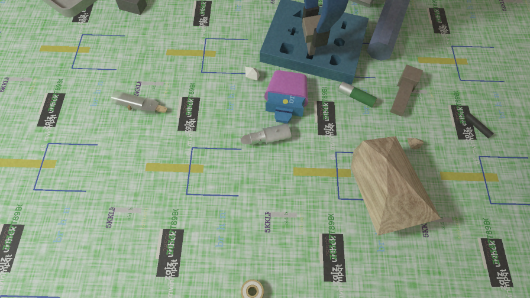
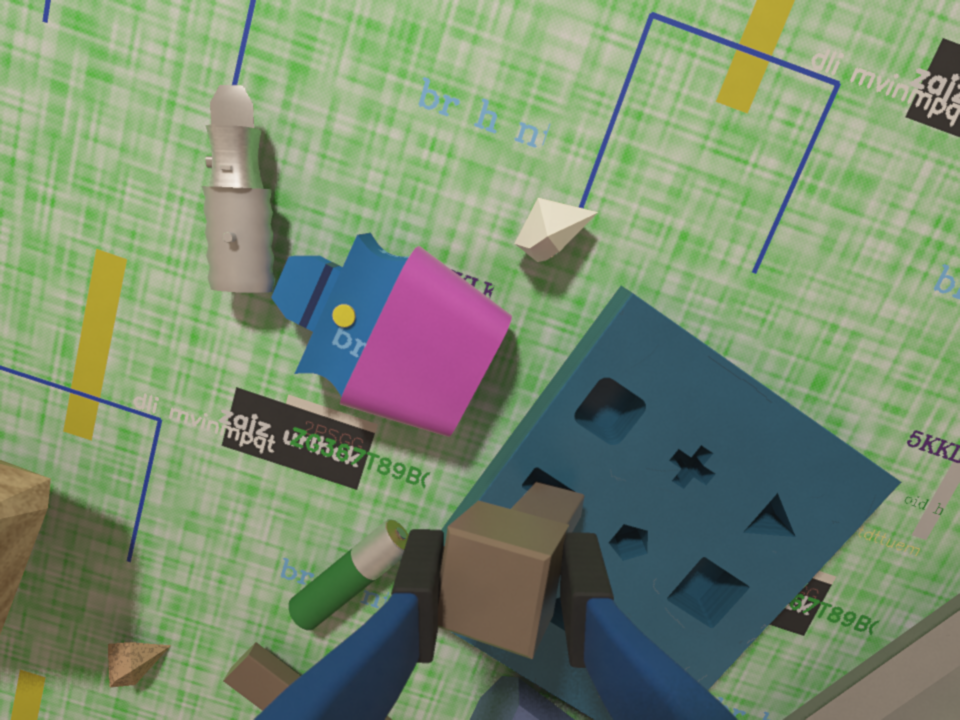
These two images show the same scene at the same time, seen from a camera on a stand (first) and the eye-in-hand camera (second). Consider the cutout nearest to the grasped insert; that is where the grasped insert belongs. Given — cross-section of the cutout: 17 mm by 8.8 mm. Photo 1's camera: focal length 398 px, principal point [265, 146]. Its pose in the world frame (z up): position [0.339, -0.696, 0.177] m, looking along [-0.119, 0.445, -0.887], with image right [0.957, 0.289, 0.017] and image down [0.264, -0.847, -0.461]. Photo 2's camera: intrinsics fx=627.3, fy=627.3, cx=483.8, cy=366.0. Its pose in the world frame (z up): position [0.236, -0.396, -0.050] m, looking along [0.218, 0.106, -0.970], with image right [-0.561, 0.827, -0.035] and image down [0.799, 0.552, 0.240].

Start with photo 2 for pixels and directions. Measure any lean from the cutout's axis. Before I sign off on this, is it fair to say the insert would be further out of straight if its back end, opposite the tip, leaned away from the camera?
No
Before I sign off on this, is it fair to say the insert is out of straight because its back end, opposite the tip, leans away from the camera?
No
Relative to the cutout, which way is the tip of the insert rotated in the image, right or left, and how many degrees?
Right, 14 degrees
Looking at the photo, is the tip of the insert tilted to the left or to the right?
To the right.
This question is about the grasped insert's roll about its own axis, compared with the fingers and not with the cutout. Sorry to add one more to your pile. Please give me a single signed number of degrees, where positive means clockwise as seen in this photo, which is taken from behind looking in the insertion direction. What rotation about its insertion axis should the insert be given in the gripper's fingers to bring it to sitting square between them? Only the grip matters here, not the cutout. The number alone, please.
-9
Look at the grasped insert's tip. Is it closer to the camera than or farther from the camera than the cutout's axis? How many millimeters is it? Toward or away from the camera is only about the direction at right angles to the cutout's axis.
0 mm
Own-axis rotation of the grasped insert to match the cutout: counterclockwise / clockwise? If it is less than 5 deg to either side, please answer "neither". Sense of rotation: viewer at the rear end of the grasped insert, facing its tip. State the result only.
clockwise
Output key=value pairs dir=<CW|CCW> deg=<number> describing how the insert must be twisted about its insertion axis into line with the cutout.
dir=CW deg=26
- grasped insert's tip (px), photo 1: [310, 49]
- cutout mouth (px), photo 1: [310, 54]
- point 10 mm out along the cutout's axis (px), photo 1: [311, 49]
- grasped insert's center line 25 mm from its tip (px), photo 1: [311, 41]
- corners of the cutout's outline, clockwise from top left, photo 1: [308, 48], [315, 50], [312, 59], [305, 58]
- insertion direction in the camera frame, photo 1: [-0.02, 0.46, 0.89]
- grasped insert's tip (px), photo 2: [557, 500]
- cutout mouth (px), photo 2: [549, 490]
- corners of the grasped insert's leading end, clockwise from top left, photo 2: [535, 482], [584, 494], [580, 518], [530, 505]
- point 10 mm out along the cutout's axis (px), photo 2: [551, 503]
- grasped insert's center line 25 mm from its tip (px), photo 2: [539, 524]
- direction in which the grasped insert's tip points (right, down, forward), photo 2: [0.31, -0.07, 0.95]
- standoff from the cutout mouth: 7 mm
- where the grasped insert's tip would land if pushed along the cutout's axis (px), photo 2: [555, 490]
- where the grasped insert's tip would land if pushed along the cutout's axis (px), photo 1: [310, 53]
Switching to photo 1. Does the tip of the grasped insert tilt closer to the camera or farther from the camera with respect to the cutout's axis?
farther
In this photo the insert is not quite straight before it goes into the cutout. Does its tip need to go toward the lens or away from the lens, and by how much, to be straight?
Toward the lens, 19°
